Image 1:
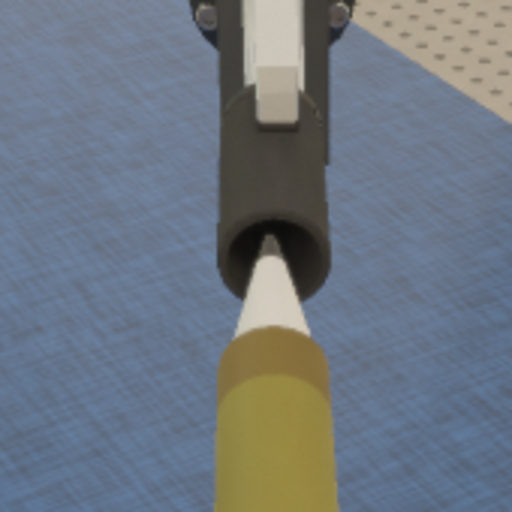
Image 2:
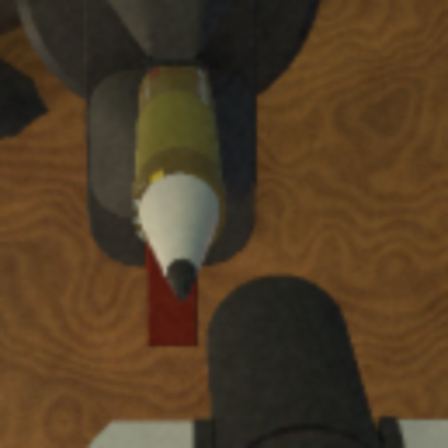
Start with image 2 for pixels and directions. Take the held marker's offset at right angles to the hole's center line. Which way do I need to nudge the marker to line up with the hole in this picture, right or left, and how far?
Right, 9.7 mm
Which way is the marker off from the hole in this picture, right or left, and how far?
Left, 9.7 mm
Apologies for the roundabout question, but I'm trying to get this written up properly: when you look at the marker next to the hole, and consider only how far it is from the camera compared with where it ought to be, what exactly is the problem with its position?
It's too close to the camera
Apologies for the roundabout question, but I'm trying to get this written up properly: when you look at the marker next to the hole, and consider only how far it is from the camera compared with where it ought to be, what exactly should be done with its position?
Move it farther from the camera
